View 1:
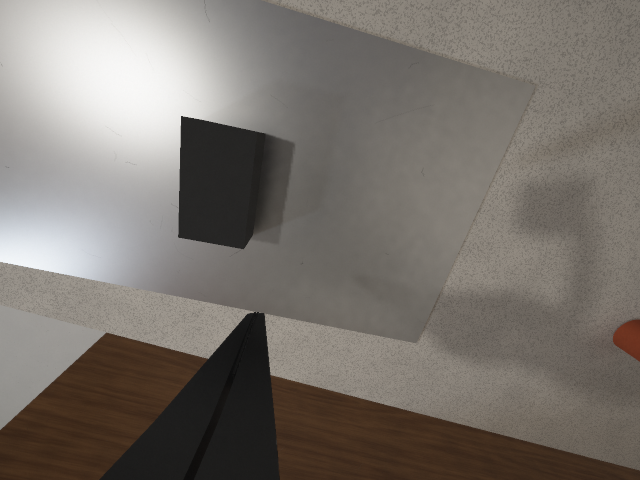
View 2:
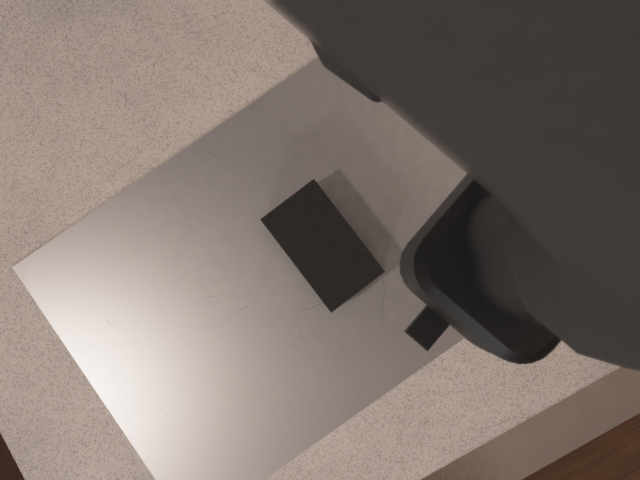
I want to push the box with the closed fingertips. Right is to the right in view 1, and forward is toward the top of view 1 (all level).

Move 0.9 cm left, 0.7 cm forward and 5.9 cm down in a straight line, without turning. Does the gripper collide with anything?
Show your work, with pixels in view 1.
Path of the gripper's tip: (257, 317) to (260, 256)
Height above the table: 8.7 cm to 2.9 cm
Nothing is in the way.
Answer: No
